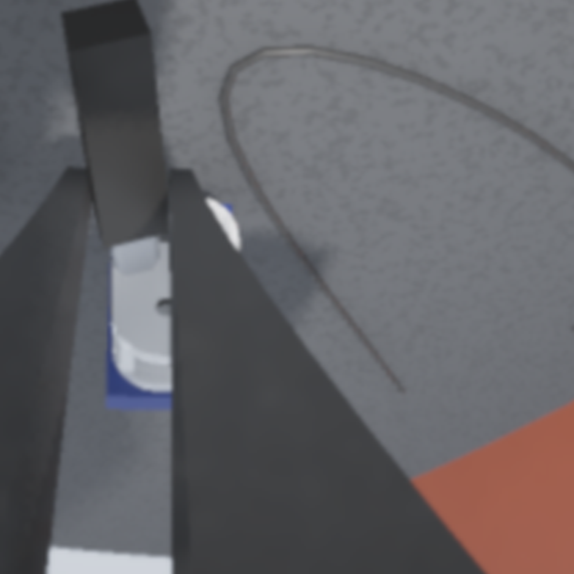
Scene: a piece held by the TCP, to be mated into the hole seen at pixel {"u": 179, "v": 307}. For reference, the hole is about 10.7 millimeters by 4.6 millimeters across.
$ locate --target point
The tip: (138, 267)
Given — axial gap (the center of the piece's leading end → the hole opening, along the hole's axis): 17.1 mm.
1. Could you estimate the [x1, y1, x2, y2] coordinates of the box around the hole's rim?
[155, 297, 203, 316]
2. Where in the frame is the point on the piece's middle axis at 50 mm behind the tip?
(113, 87)
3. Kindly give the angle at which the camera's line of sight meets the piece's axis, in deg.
34°
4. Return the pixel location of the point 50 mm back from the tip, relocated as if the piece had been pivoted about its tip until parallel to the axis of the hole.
(138, 101)
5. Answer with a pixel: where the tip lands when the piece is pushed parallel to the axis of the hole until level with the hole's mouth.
(138, 306)
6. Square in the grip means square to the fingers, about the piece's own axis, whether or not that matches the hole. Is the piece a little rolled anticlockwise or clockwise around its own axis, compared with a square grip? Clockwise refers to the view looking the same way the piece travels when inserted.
anticlockwise
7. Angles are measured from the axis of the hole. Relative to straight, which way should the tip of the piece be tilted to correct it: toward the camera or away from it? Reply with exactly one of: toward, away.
away
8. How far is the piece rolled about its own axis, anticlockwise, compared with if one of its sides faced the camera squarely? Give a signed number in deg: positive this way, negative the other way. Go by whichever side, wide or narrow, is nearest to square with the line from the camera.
8
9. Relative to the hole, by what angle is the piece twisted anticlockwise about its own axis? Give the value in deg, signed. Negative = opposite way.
15
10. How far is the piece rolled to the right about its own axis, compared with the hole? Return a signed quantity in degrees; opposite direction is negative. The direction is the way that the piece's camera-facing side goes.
15
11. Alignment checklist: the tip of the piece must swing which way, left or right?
left
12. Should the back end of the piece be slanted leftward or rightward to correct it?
It should be slanted rightward.
